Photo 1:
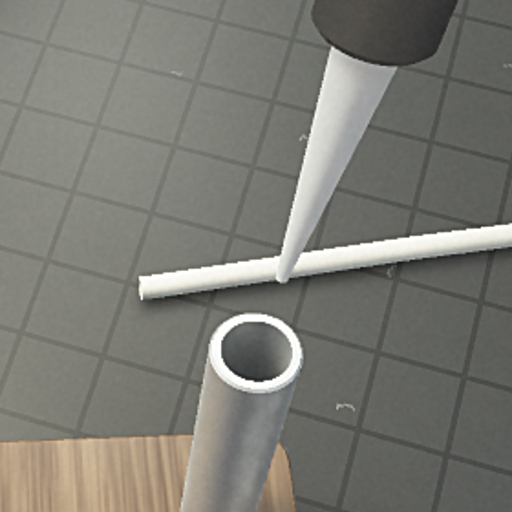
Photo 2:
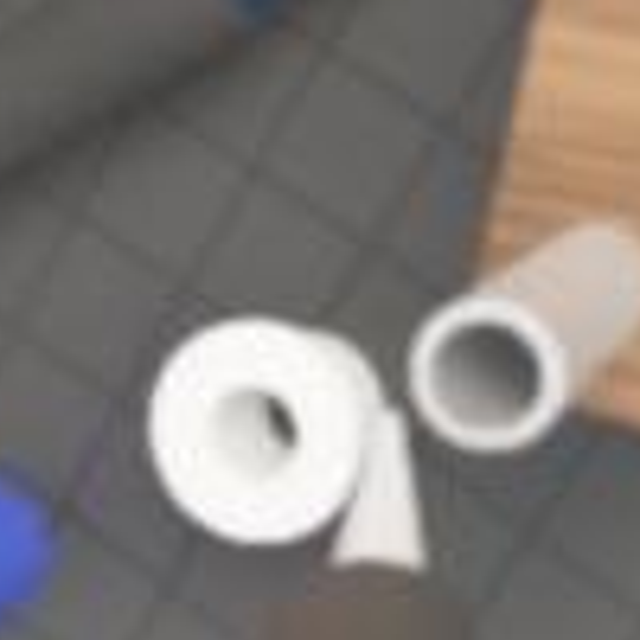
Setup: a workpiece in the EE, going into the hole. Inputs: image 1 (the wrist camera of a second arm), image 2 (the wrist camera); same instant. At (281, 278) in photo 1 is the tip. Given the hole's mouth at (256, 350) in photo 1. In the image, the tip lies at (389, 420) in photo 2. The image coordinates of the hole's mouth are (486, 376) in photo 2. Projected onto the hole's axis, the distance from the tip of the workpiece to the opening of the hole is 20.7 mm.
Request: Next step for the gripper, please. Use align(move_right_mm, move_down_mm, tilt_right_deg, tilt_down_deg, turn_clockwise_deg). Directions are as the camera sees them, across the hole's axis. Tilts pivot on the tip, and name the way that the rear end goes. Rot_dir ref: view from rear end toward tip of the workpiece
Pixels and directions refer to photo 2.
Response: align(2.6, 0.5, -12, -13, 0)
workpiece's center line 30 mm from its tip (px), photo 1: (365, 53)
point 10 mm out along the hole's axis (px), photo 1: (266, 309)
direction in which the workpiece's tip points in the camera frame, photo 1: [-0.15, 0.68, 0.72]
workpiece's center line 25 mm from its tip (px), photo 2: (376, 587)
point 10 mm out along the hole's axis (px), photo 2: (458, 399)
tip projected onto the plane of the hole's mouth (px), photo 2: (454, 368)
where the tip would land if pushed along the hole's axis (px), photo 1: (259, 367)
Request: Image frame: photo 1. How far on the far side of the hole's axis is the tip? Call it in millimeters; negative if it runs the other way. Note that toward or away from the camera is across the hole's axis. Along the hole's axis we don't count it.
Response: -2.5
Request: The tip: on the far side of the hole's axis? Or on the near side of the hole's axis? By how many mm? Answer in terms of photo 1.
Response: near side, 2.5 mm
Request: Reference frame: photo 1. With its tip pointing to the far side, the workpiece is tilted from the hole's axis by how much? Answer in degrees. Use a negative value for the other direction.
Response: -17.6
